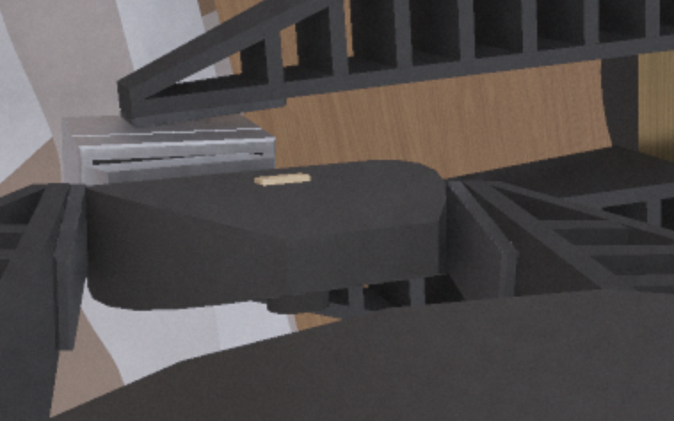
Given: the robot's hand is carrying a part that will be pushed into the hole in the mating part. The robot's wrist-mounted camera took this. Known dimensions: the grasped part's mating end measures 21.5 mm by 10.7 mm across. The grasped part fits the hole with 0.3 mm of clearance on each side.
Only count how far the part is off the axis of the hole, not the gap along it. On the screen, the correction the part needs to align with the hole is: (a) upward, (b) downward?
(b) downward
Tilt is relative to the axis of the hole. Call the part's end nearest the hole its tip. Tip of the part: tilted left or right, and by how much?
Left by 13°
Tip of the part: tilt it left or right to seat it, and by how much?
Right by 13°
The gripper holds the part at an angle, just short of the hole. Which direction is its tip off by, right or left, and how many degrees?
Left, 13 degrees
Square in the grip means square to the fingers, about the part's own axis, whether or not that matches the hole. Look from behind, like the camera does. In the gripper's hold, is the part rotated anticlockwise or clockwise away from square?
It's rotated anticlockwise by 2 degrees.
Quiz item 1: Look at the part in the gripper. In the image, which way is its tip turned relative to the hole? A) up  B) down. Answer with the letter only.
B
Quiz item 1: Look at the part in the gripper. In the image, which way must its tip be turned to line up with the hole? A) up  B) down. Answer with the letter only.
A
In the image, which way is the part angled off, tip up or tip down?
Tip down
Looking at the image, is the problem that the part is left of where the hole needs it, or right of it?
It's left of it.
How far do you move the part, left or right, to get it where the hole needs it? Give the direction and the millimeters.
3 mm right
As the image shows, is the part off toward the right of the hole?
No
